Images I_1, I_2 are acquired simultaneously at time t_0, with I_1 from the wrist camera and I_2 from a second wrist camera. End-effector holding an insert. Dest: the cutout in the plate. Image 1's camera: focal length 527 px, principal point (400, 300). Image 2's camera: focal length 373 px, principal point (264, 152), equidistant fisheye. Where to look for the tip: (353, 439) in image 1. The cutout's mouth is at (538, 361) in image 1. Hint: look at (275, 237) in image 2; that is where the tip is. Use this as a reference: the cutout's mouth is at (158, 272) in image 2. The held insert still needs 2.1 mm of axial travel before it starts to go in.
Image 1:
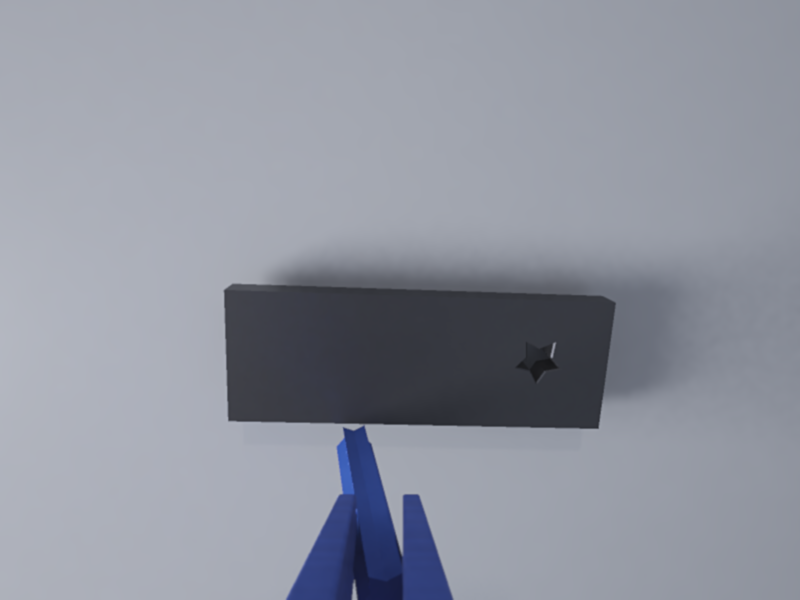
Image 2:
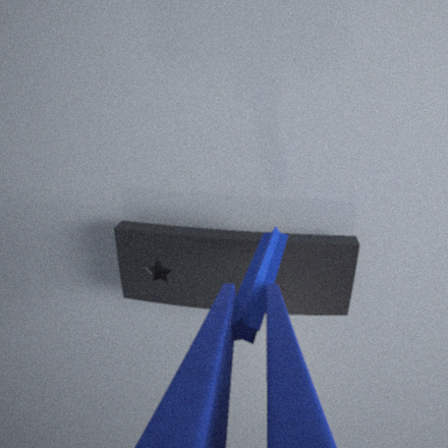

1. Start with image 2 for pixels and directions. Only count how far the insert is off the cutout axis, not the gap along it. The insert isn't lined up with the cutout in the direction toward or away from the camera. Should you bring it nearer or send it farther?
Farther

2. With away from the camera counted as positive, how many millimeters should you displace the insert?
28.7 mm

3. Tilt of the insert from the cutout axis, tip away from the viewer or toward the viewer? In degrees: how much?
toward, 3°

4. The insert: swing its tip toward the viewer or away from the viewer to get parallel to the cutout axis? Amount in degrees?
away, 3°

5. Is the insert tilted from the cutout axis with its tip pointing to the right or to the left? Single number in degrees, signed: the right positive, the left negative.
+7

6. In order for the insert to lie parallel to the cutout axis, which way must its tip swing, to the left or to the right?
left
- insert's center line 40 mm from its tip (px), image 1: (381, 570)
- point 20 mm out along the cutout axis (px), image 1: (572, 399)
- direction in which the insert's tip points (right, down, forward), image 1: [-0.18, -0.21, 0.96]
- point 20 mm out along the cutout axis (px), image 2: (140, 306)
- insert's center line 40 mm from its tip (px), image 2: (246, 318)
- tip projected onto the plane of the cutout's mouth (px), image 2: (275, 234)
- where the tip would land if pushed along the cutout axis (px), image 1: (354, 435)
